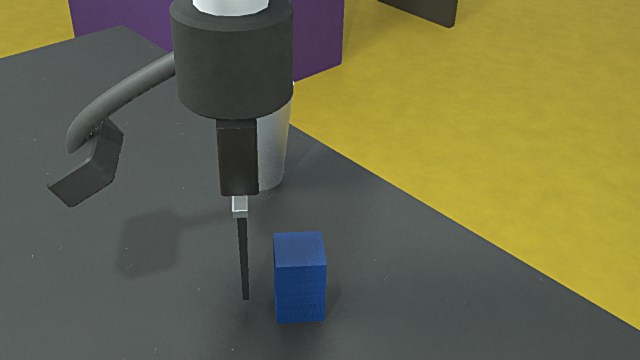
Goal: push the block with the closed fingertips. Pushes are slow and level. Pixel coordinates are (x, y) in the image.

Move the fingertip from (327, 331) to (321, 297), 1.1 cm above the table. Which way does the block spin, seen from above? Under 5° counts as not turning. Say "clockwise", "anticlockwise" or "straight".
anticlockwise
